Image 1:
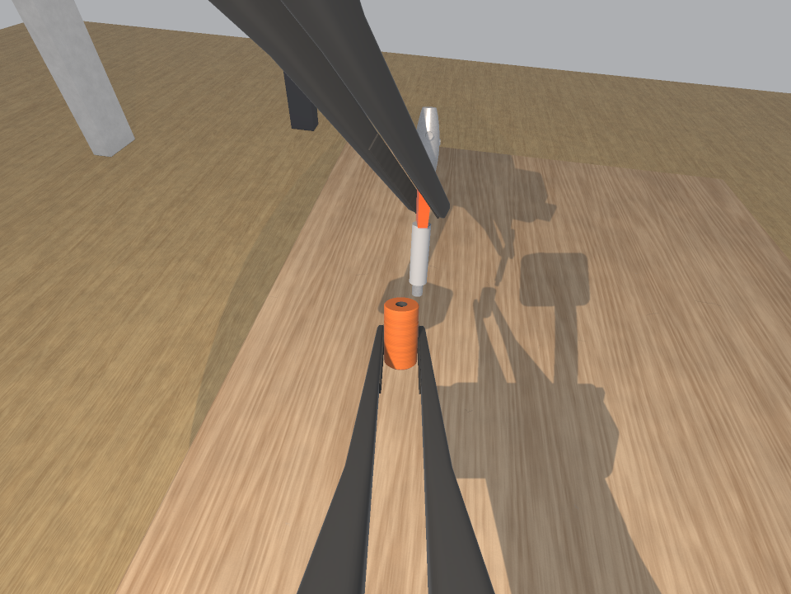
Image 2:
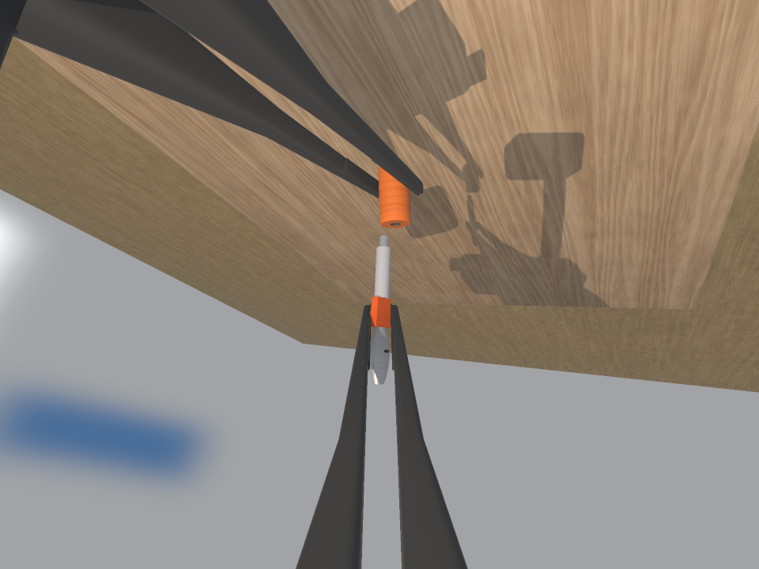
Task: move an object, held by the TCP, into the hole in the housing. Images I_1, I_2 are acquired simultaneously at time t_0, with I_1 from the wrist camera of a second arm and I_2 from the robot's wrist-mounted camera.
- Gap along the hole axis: 0.43 cm
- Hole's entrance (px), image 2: [395, 224]
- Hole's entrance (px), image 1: [401, 304]

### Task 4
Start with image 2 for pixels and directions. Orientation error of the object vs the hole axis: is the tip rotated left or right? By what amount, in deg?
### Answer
4 degrees right

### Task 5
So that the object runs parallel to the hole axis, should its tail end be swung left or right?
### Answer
Right
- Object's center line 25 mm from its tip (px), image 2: [381, 297]
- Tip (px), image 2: [384, 236]
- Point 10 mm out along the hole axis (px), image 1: [401, 277]
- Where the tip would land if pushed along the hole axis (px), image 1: [416, 305]
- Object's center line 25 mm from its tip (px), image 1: [421, 224]
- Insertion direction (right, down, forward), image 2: [-0.04, -0.99, 0.12]
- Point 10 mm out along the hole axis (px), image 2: [396, 248]
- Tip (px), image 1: [417, 294]
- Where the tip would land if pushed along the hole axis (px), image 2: [383, 226]
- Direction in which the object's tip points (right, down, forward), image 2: [0.04, -0.98, 0.17]

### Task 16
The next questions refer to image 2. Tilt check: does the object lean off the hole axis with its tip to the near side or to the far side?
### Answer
Far side

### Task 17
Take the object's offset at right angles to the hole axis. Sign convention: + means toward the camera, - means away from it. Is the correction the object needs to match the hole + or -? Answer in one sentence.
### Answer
The correction is +.

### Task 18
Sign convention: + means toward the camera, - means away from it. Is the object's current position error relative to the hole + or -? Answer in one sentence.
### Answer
The error is -.
